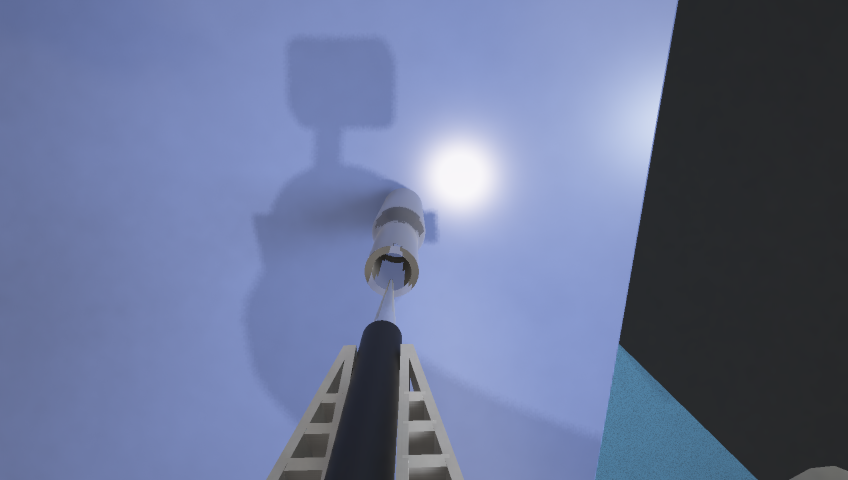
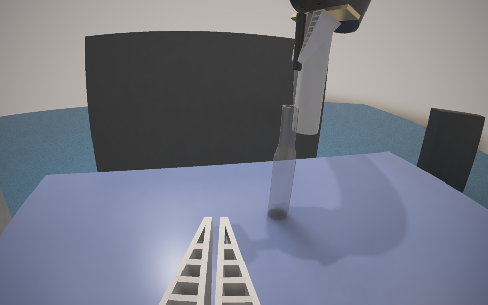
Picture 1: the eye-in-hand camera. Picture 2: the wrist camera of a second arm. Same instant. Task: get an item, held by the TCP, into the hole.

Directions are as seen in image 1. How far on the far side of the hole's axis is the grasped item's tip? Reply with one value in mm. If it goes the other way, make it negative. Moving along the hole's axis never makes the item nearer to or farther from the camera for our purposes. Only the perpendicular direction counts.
3
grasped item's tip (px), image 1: (391,281)
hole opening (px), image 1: (391,272)
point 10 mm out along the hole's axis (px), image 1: (389,282)
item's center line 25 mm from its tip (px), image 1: (386,312)
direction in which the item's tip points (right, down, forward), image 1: [-0.03, -0.25, 0.97]
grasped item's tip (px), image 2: (293,106)
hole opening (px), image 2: (290,106)
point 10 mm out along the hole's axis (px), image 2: (291,97)
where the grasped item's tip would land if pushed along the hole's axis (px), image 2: (293,106)
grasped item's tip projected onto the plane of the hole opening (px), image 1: (391,281)

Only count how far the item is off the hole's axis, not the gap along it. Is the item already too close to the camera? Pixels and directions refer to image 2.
No

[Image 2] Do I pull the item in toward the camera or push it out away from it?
Pull it in toward the camera, 1 mm.
